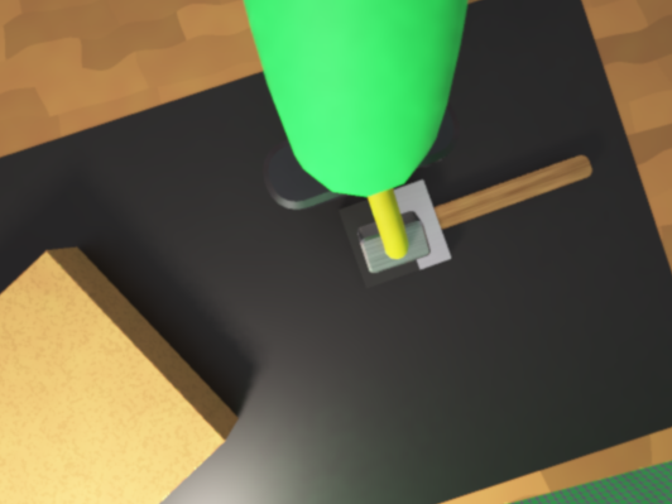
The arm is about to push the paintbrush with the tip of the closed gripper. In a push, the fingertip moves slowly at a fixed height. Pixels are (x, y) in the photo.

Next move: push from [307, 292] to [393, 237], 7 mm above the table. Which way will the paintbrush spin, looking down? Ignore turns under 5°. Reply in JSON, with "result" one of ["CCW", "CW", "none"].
{"result": "none"}
